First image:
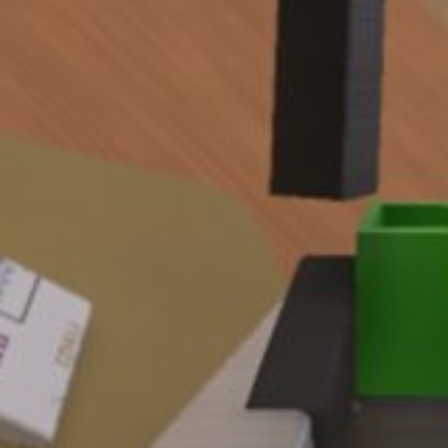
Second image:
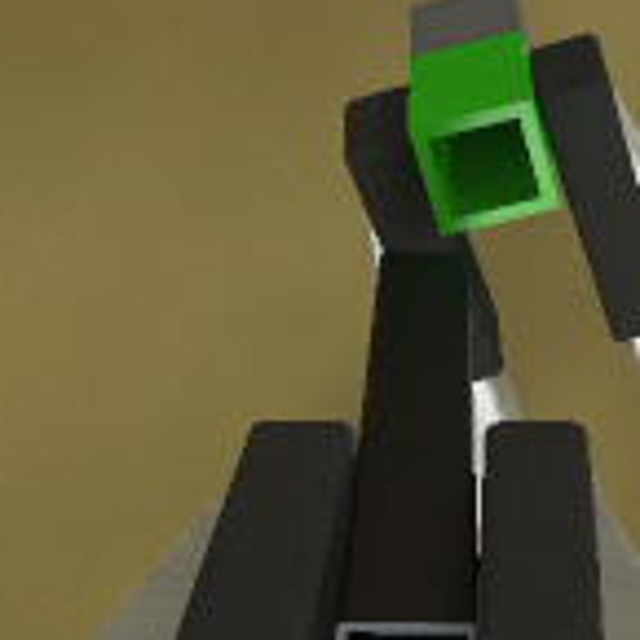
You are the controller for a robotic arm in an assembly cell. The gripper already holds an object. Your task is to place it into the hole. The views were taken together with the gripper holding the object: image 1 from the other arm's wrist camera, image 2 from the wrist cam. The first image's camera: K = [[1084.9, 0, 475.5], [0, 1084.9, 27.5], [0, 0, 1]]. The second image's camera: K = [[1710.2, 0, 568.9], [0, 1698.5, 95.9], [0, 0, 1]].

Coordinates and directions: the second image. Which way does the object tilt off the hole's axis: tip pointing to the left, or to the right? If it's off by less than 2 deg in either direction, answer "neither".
neither
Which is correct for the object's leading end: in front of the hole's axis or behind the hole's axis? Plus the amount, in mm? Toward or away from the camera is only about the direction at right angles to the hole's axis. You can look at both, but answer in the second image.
Behind, 12.5 mm
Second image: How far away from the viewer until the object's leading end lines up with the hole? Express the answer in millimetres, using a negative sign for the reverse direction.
-12.5
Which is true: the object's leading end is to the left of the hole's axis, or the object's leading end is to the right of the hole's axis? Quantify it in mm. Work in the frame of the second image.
Left, 7.4 mm
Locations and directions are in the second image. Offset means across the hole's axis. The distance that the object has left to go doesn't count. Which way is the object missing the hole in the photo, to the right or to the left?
It's missing it to the left.
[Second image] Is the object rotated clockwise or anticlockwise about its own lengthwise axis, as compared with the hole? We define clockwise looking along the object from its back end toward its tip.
Clockwise
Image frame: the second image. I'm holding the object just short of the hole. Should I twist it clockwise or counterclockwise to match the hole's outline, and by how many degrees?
Counterclockwise, 18 degrees.
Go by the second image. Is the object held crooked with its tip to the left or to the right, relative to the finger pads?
Left
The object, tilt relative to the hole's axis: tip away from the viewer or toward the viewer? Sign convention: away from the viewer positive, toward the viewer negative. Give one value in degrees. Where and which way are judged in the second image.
9
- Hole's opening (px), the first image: (417, 216)
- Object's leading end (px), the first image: (324, 194)
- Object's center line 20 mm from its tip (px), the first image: (331, 27)
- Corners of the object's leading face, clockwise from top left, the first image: (266, 195), (307, 187), (380, 193), (343, 201)
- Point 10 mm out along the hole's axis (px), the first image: (416, 140)
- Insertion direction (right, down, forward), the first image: [0.00, 0.99, 0.12]
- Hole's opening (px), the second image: (485, 169)
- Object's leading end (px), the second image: (423, 293)
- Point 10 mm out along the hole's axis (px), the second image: (488, 210)
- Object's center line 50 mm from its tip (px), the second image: (413, 515)
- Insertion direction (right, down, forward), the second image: [-0.08, -0.41, 0.91]
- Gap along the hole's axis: 5.7 mm
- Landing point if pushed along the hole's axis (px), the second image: (423, 268)
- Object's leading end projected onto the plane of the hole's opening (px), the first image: (325, 240)
